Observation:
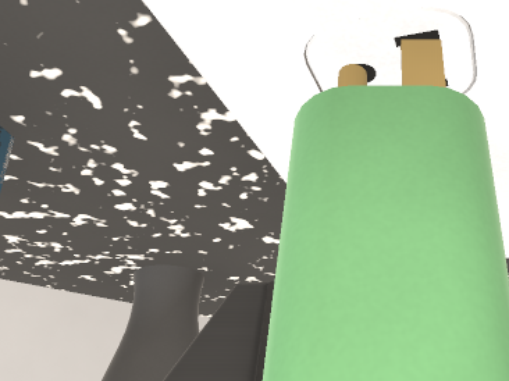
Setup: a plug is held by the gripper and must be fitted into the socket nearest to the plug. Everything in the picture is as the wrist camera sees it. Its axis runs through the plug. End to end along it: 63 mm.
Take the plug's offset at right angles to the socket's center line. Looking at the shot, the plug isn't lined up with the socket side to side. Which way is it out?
Left
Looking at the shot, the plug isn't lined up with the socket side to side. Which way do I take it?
Right
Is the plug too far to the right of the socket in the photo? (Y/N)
N
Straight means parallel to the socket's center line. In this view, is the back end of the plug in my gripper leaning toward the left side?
Yes
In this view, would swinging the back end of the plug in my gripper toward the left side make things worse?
Yes
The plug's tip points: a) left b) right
b
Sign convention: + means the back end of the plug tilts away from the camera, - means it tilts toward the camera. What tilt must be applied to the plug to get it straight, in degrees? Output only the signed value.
+11.7
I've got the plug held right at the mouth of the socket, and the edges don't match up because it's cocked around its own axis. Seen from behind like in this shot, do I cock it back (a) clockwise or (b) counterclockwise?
b
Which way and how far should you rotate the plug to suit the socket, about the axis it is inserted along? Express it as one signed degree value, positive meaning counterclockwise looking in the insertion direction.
+12.5°
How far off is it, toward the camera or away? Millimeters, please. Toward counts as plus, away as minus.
+2.1 mm
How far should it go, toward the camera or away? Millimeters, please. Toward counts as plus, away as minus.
-2.1 mm
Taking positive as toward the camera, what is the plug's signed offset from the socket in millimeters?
+2.1 mm
